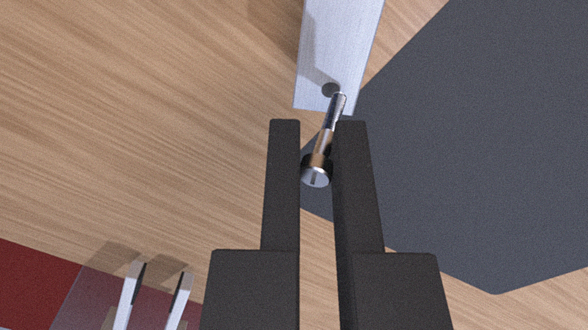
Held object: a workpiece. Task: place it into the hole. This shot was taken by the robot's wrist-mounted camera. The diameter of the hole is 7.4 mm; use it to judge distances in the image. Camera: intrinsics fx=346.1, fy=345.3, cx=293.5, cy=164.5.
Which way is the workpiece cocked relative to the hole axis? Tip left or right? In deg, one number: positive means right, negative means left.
13
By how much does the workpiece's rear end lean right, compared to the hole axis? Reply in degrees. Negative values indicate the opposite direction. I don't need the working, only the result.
-13
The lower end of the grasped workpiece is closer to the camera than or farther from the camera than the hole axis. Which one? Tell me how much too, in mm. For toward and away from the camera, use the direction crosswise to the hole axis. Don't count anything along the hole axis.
1 mm farther
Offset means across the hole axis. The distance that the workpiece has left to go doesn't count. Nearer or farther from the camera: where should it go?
nearer
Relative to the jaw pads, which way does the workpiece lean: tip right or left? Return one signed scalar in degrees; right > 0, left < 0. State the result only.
16
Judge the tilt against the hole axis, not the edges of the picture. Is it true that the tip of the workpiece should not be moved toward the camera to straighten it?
Yes
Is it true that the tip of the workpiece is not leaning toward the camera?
No
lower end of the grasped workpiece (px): (339, 97)
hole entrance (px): (330, 90)
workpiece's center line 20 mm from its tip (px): (327, 134)
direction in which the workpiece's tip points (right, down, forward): [0.29, -0.78, 0.55]
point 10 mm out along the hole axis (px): (330, 105)
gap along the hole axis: 3 mm
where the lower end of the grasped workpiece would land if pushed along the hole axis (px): (339, 92)
